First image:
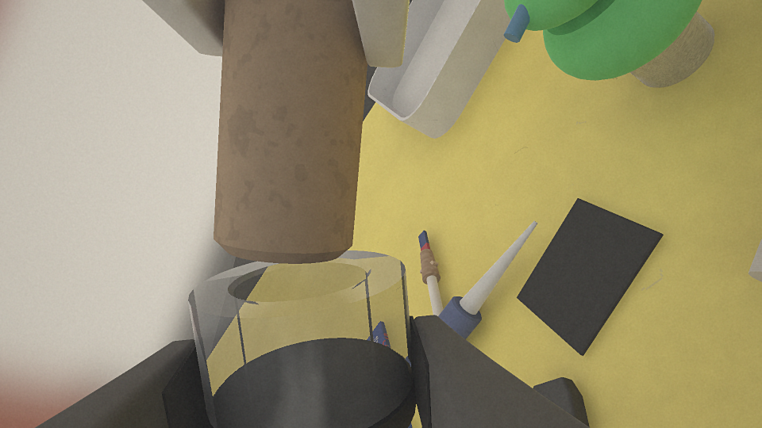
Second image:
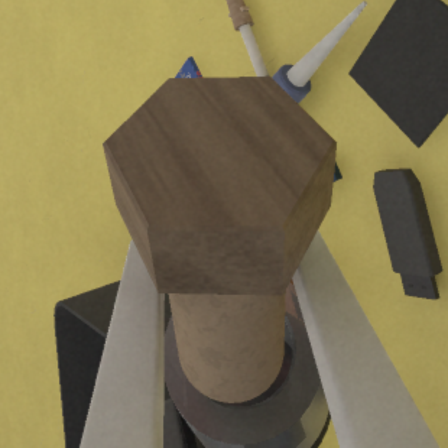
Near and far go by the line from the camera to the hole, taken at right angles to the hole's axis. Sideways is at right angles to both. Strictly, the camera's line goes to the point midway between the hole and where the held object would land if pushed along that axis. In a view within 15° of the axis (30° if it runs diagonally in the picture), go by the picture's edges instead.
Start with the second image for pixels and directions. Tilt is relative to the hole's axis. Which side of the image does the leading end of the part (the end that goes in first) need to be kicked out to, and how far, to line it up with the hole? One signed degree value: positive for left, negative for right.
-10°

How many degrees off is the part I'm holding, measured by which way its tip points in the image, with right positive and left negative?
-10°

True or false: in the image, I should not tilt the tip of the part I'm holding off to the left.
True

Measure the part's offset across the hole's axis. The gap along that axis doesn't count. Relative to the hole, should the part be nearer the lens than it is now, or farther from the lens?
Farther

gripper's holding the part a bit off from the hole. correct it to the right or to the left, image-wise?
to the right

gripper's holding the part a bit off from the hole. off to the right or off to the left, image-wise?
to the left
